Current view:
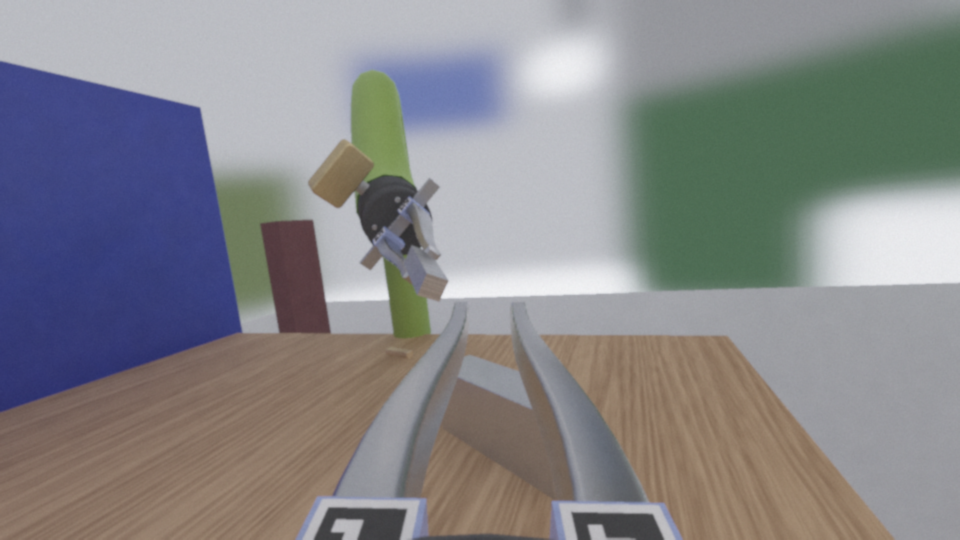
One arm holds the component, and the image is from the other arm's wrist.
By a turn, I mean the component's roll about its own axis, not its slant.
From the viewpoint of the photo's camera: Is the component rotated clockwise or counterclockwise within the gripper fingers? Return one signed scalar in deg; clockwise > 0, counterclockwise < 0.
-17
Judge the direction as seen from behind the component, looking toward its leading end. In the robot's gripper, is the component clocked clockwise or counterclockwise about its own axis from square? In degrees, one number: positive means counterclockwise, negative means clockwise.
-17
